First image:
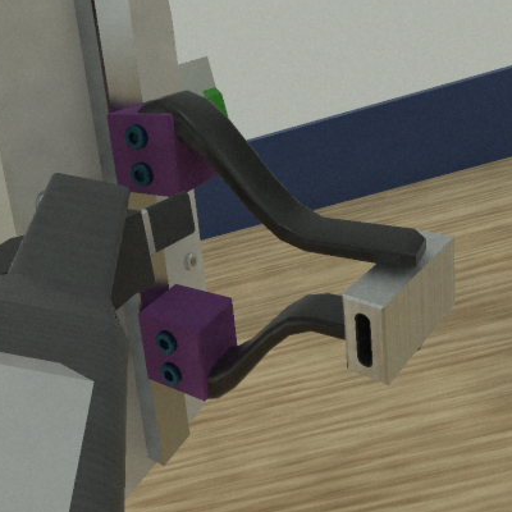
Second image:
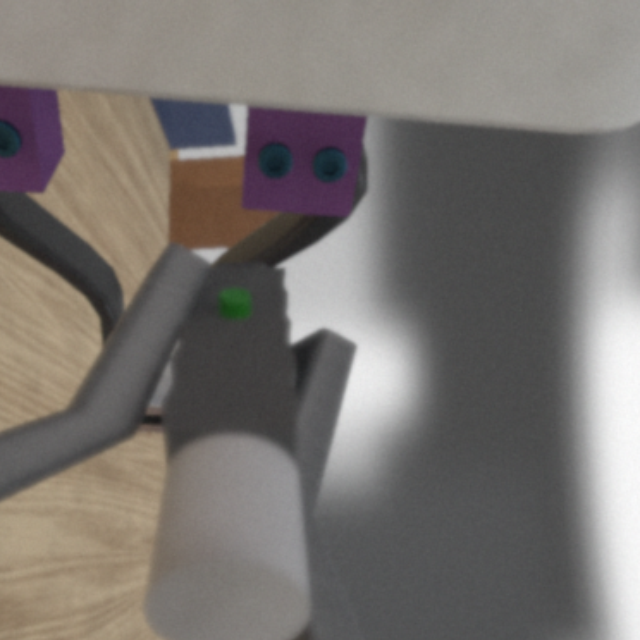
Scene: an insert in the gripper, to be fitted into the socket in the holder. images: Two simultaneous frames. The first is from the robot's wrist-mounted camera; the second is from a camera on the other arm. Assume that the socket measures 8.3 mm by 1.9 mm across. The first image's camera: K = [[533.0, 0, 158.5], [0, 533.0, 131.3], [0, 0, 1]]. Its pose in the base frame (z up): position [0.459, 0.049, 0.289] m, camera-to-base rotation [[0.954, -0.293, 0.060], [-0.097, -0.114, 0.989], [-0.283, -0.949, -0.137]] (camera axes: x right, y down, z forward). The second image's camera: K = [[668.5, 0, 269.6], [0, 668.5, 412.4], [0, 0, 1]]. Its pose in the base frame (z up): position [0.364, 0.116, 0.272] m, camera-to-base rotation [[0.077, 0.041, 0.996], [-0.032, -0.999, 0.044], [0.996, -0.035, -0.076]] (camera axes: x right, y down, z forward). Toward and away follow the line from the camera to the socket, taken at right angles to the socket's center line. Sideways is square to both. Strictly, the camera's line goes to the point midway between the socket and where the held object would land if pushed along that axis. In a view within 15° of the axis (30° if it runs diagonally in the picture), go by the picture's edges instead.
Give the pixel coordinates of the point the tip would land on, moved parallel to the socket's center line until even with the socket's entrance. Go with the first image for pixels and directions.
(197, 207)

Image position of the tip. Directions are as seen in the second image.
(240, 267)

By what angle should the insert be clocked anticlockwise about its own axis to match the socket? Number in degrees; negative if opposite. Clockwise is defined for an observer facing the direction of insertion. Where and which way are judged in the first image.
-5

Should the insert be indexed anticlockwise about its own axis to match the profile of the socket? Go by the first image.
no

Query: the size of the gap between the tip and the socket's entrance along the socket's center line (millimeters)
2.1

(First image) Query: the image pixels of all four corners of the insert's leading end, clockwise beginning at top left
(182, 191), (188, 192), (196, 231), (189, 230)

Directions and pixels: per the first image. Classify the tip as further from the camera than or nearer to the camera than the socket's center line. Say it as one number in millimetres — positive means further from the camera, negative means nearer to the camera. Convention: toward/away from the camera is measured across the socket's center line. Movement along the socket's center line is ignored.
+14.1

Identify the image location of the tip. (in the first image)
(189, 211)

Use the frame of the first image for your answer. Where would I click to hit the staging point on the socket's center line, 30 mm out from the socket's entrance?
(236, 472)

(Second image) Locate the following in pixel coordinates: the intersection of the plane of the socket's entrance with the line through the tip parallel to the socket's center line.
(240, 262)

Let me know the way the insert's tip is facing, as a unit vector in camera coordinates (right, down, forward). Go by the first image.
[0.72, -0.24, 0.65]

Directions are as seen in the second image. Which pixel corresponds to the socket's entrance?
(146, 419)

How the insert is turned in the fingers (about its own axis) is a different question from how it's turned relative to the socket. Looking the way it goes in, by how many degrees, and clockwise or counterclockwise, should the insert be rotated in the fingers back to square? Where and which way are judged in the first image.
It should be rotated 32° clockwise back to square.

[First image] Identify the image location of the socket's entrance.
(363, 340)

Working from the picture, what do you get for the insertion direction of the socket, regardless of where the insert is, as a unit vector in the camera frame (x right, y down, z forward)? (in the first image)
[0.72, -0.24, 0.65]

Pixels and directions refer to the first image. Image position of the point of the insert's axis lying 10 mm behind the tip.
(149, 231)
